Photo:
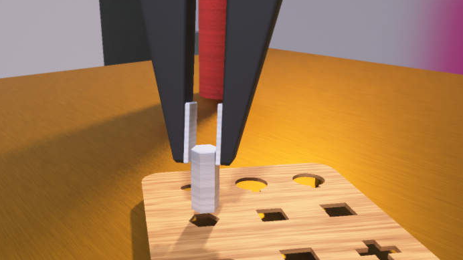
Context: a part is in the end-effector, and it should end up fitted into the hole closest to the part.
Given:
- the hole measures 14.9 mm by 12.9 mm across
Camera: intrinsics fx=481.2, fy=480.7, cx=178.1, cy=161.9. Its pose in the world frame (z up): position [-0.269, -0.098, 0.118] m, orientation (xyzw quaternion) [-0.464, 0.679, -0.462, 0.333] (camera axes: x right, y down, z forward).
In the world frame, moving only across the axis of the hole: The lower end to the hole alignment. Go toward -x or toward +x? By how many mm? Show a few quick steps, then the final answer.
Move to the right ≈ -0.5 mm, along [-0.39, -0.92, 0.00]
Move further from the camera ≈ -2.6 mm, along [0.92, -0.39, 0.00]
x: -0.5 × -0.39 + -2.6 × 0.92 = -2.2 mm
Final answer: -x, 2.2 mm
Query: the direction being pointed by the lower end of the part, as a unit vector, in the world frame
[0.00, 0.00, -1.00]
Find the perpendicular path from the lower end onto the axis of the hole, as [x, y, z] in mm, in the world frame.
[-2.2, 1.5, 0.0]
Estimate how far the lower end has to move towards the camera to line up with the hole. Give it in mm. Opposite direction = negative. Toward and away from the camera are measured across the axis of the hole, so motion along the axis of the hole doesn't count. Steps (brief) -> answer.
Lower end at (205, 208), hole at (204, 219)
Gap along the axis ≈ 4.9 mm
Pushed straight in, it lands at (205, 217)
Its miss has a component of 2.6 px further from the camera
Scale that way ≈ 0.97 px/mm
Offset = 2.6 / 0.97 = 2.7 mm
Final answer: 2.7
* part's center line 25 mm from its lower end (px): (205, 158)
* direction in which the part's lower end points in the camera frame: [0.02, 0.94, 0.35]
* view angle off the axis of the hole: 63°
